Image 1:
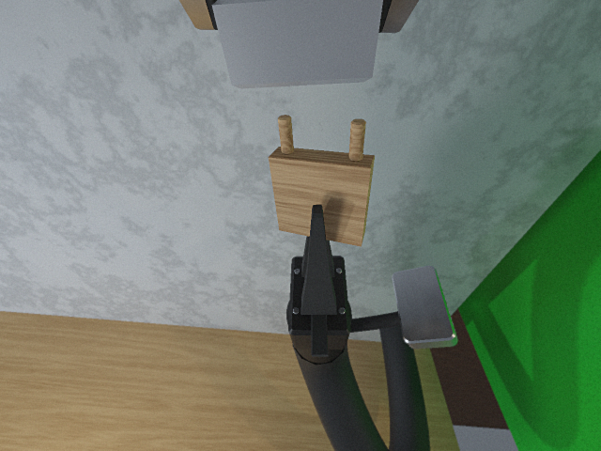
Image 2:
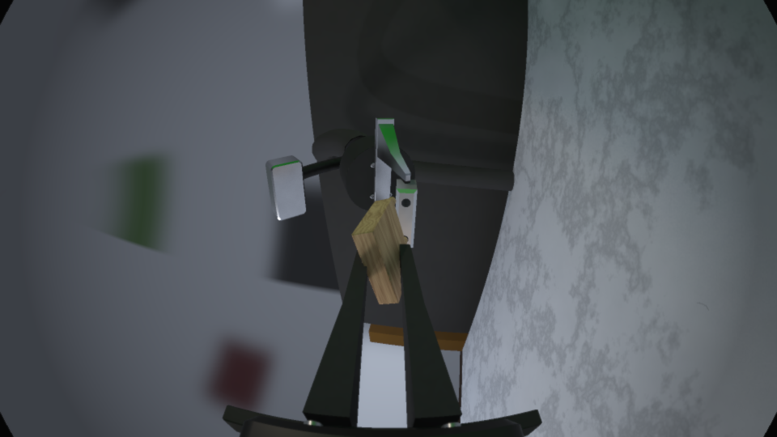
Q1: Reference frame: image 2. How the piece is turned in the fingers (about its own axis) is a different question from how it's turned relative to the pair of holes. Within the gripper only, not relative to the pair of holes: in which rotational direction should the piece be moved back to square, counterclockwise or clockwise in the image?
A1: Clockwise
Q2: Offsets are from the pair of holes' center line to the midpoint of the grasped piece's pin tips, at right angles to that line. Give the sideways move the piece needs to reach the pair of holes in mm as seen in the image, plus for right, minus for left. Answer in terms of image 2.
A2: +4.9 mm
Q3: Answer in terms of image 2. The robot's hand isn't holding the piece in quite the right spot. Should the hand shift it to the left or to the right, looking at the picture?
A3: It should shift it to the right.
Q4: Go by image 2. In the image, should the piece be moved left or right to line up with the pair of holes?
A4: Right
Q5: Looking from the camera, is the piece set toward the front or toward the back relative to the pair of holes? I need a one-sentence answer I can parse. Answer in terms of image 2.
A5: It is set toward the front.
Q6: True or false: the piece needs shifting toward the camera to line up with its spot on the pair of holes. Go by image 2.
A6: False
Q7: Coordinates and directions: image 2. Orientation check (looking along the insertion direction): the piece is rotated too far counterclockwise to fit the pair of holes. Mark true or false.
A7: True
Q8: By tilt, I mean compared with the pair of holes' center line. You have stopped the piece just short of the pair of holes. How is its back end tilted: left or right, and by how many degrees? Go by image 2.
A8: Left, 10°
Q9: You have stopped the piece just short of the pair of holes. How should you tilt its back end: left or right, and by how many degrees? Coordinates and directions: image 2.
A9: Right, 10°
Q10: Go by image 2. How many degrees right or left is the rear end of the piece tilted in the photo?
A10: 10° left.
